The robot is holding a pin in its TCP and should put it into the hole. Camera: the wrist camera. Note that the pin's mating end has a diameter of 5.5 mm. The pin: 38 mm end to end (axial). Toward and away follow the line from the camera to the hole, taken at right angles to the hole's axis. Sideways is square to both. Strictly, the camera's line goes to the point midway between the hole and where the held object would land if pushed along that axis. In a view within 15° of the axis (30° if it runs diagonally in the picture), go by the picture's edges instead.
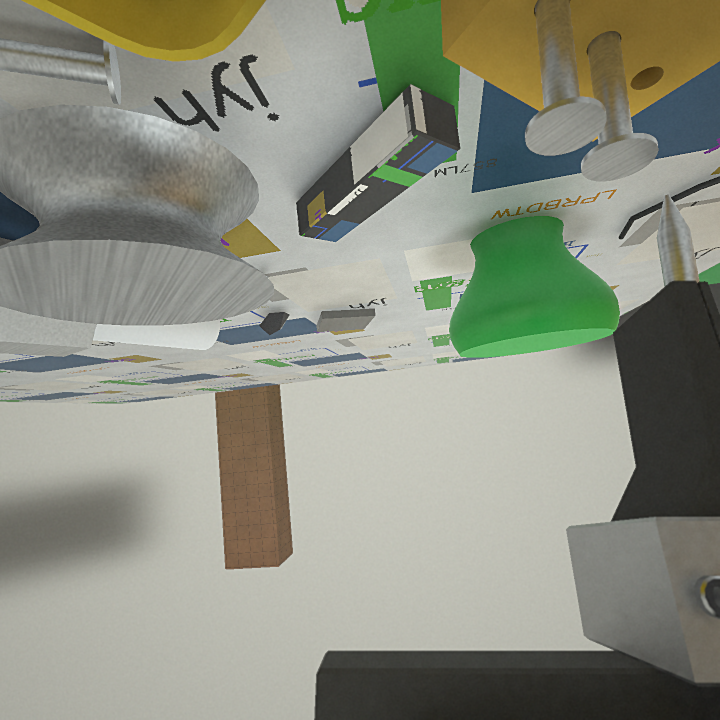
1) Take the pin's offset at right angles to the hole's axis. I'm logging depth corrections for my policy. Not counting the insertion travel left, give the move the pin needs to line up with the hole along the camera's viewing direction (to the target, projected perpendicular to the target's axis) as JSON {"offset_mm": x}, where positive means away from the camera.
{"offset_mm": -1.5}
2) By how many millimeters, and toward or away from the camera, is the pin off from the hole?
1.5 mm away from the camera.
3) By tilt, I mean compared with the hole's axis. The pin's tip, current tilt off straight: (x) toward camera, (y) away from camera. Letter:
x
